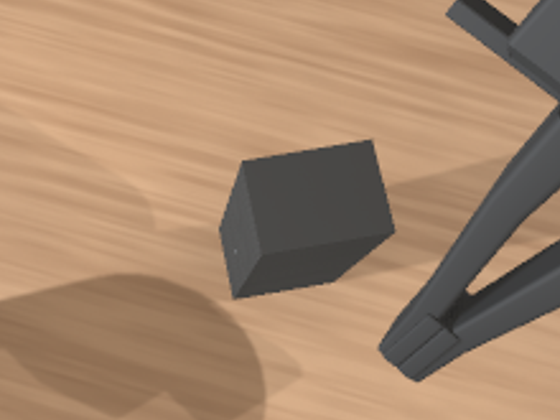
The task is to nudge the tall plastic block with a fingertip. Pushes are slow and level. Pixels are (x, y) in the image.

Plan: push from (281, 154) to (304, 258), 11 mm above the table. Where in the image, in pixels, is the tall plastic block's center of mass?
(293, 230)

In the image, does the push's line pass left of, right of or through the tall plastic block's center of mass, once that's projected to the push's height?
Right of it

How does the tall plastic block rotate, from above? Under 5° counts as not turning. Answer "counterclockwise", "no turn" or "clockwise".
clockwise
